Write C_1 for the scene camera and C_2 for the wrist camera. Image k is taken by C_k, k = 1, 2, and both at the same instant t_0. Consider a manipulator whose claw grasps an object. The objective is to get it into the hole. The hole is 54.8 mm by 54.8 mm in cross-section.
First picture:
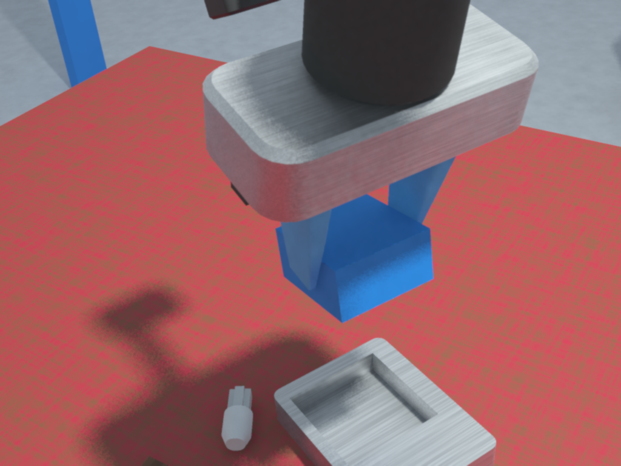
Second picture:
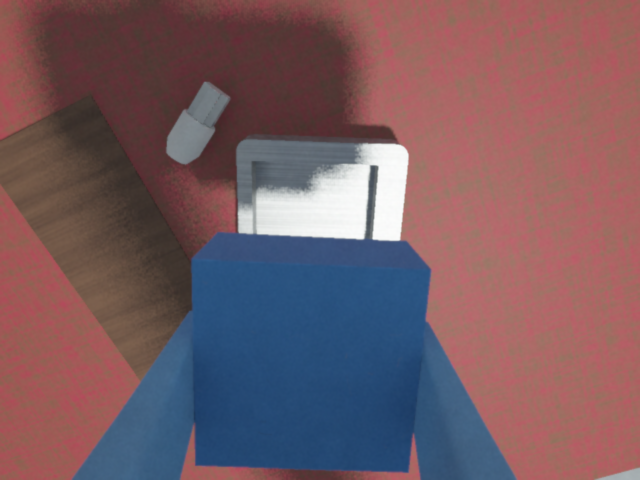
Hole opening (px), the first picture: x=362, y=405
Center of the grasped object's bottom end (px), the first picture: x=356, y=278
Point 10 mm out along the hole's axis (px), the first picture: x=361, y=392
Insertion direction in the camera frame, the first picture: [0.07, 0.81, 0.58]
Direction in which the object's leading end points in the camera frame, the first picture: [0.13, 0.87, 0.48]
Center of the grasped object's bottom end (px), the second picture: x=308, y=323
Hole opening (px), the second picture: x=313, y=223
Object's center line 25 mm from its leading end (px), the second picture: x=307, y=370
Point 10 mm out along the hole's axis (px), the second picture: x=313, y=231
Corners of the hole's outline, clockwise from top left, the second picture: x=251, y=160, x=379, y=165, x=369, y=280, x=253, y=276
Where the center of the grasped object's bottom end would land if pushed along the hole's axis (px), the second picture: x=313, y=224
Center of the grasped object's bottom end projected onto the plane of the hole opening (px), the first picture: x=362, y=406

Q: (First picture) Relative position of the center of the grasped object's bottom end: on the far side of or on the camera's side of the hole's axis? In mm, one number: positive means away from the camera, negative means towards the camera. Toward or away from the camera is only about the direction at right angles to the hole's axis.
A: 0

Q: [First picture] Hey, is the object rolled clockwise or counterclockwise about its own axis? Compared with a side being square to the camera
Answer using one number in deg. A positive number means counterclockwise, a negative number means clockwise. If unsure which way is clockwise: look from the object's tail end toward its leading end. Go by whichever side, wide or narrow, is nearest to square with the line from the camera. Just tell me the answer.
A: 31

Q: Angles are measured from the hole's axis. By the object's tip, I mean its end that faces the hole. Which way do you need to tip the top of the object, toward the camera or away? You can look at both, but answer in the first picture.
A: toward

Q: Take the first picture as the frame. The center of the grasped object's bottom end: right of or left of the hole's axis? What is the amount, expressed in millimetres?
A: 0 mm

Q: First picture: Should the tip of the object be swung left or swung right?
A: It should be swung left.

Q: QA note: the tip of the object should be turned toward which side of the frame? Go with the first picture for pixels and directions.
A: Left

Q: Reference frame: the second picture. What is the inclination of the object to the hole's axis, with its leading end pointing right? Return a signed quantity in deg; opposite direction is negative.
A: -1
